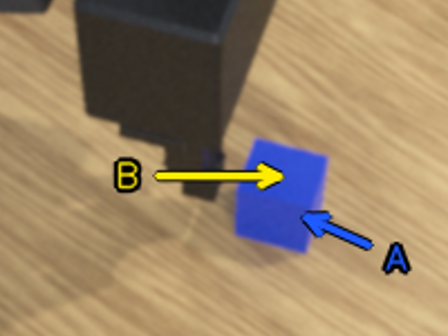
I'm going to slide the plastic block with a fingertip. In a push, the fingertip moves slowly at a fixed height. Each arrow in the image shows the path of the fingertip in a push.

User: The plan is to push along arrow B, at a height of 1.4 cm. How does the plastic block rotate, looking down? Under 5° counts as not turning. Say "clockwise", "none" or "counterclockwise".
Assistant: clockwise
